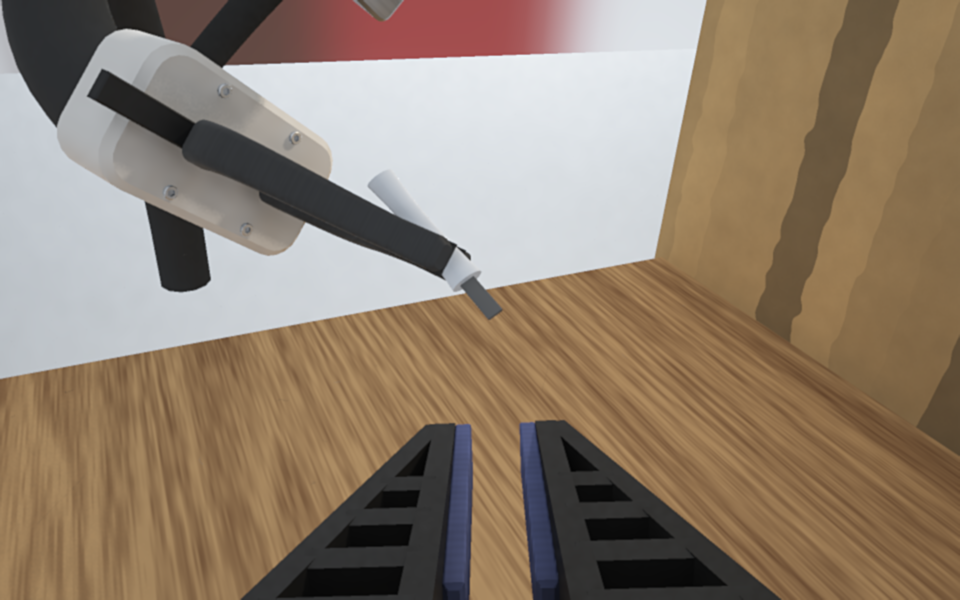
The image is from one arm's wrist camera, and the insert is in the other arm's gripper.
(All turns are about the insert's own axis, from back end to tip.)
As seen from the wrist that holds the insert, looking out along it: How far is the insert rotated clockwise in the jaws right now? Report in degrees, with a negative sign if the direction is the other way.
-19
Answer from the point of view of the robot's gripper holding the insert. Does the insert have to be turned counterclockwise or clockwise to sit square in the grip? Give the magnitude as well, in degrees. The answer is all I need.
19 degrees clockwise
